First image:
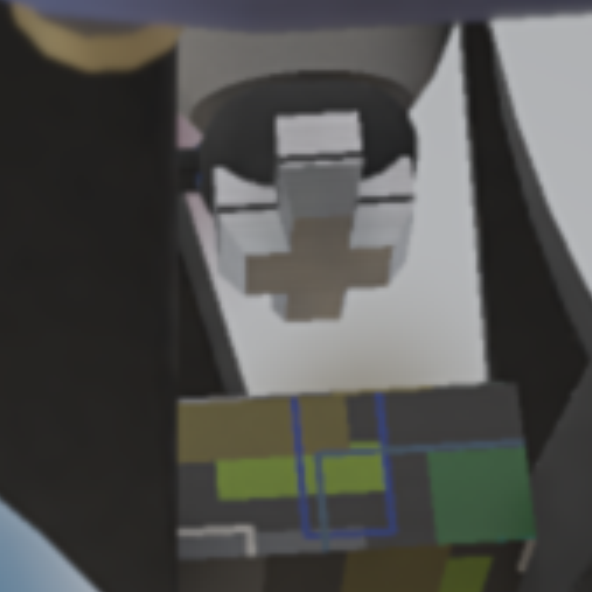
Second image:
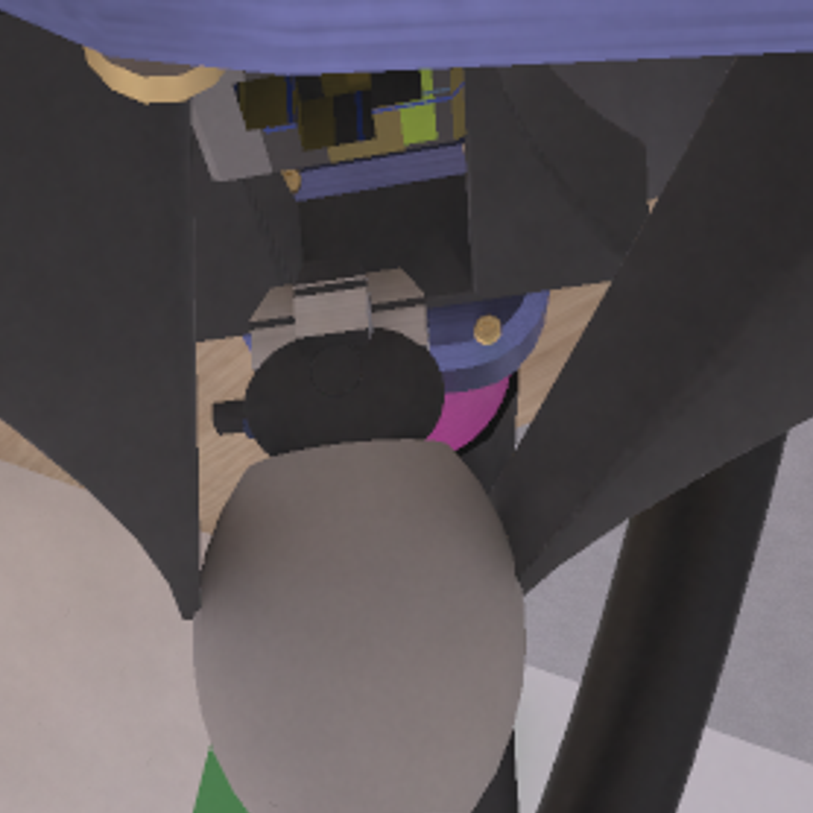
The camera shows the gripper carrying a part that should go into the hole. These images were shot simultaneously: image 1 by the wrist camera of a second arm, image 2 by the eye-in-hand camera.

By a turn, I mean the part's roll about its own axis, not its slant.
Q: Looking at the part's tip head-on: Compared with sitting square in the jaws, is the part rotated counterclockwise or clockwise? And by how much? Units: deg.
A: clockwise, 12°

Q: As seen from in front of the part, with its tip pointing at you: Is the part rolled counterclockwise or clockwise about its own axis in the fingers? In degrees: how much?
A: clockwise, 12°

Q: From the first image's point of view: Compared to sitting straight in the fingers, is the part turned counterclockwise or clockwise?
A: clockwise
